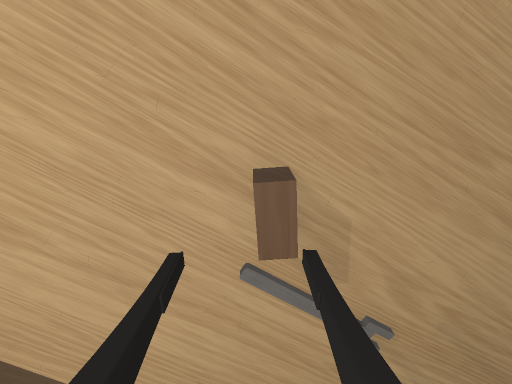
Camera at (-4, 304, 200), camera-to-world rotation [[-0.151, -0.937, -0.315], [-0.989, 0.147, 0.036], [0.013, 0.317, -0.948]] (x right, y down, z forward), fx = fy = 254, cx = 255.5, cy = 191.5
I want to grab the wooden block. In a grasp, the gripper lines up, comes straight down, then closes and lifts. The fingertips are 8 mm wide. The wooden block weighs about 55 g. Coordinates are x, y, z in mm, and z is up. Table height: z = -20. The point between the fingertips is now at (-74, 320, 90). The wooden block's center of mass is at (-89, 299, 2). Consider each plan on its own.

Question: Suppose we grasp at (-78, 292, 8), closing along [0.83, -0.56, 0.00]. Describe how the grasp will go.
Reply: A finger hits the wooden block on the way in.

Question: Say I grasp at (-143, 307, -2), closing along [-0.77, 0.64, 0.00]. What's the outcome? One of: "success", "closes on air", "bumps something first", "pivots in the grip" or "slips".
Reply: bumps something first

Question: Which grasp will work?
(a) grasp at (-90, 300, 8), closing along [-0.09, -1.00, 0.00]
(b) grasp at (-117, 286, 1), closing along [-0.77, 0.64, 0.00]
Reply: (a)

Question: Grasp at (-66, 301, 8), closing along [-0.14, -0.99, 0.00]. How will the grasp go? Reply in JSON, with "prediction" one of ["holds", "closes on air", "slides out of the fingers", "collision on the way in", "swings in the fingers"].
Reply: {"prediction": "holds"}

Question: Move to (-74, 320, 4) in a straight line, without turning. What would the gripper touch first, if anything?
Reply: The wooden block

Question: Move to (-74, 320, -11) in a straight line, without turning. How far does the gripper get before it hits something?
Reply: About 65 mm

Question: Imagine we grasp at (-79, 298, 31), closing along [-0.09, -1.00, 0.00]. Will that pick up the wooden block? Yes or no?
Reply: No

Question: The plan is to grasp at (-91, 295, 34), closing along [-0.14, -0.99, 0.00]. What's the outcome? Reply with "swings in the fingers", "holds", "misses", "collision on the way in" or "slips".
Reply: misses

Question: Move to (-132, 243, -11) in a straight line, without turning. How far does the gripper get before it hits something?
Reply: About 91 mm

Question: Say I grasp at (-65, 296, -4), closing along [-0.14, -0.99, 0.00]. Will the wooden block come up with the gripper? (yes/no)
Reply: yes

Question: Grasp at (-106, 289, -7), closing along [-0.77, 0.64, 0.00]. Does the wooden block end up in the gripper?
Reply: No.

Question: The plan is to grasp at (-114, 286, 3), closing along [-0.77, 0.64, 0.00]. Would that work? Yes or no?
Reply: No

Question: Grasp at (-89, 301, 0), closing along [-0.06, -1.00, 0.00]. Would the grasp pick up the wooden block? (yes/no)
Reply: yes

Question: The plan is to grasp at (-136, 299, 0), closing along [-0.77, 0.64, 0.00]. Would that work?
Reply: No

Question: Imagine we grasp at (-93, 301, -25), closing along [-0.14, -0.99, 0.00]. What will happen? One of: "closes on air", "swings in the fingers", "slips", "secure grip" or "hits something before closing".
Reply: hits something before closing
